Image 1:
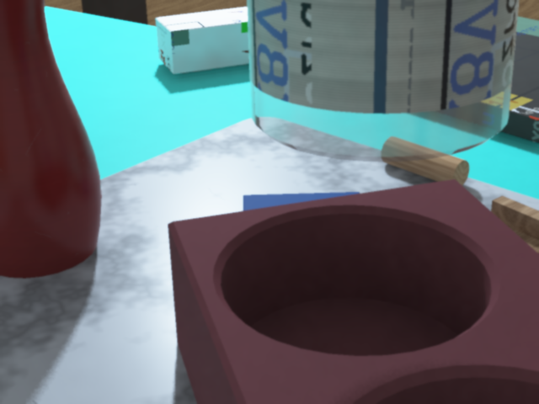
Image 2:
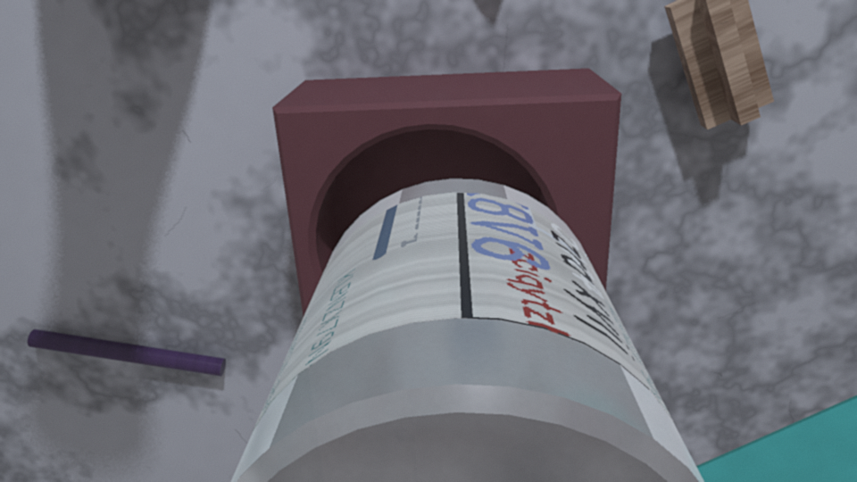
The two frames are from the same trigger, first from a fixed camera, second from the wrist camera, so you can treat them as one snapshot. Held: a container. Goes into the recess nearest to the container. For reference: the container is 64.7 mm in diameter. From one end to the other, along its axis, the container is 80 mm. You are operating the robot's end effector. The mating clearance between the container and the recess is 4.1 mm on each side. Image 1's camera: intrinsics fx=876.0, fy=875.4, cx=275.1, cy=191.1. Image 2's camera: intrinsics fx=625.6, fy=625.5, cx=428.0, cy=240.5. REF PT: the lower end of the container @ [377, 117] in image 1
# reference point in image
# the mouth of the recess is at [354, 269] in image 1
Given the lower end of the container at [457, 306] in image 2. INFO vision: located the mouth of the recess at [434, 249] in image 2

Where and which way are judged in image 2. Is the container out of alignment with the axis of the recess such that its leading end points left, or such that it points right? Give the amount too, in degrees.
0°

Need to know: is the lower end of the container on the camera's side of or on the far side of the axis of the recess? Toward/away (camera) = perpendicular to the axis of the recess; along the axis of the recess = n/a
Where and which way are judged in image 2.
camera's side

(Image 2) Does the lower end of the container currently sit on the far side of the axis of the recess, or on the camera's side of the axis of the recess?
camera's side

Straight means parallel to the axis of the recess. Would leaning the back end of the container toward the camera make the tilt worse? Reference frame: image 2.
Yes

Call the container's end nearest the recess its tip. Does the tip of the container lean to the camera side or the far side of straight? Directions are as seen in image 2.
It leans to the far side, by 2°.
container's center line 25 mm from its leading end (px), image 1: [379, 20]
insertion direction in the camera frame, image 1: [0.02, 0.90, 0.44]
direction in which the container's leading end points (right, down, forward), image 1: [0.03, 0.91, 0.41]
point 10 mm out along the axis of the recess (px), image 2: [433, 263]
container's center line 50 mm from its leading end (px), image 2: [461, 448]
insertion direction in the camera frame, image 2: [0.03, -0.41, 0.91]
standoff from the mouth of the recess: 41.8 mm
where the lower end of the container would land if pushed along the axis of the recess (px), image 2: [455, 236]
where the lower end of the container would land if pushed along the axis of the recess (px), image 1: [372, 258]

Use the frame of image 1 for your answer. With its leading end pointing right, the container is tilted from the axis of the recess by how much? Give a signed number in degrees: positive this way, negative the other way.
1

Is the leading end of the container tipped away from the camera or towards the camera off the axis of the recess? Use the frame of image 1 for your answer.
towards

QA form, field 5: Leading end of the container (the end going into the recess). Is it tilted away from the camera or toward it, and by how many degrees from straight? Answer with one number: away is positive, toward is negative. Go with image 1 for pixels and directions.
-2°
